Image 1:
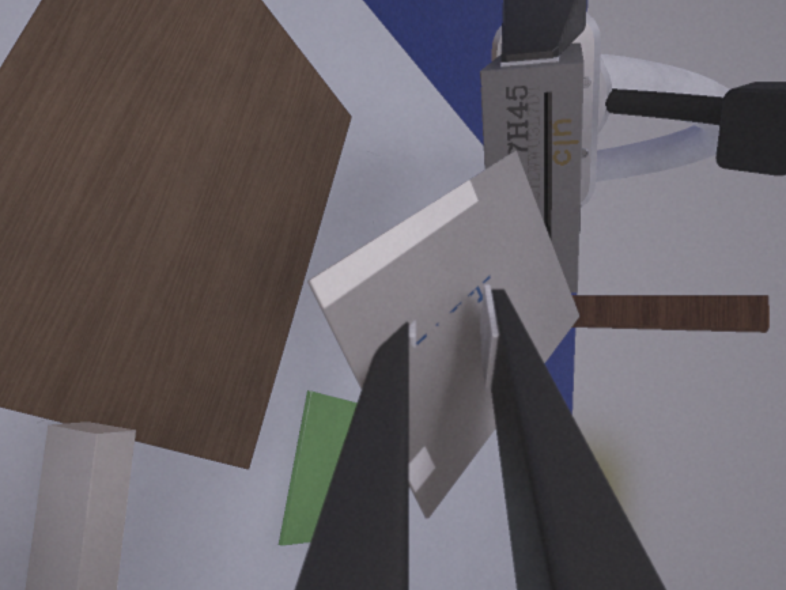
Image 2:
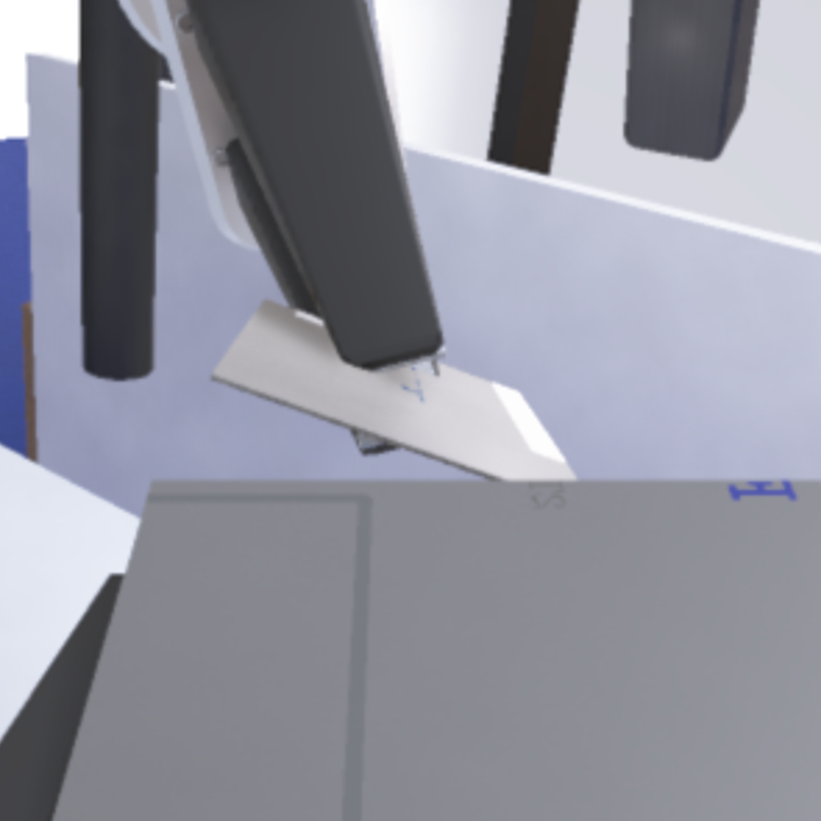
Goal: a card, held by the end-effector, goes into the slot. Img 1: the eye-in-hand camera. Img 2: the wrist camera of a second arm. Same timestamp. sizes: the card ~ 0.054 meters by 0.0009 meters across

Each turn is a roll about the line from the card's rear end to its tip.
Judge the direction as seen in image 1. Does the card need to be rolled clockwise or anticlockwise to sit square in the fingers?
Clockwise

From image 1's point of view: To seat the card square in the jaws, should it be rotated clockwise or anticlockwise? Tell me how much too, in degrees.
Clockwise, 29.1 deg

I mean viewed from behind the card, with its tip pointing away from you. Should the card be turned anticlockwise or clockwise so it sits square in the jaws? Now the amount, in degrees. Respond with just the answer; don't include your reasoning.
Clockwise, 29.1 deg

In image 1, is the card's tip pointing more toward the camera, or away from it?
Away
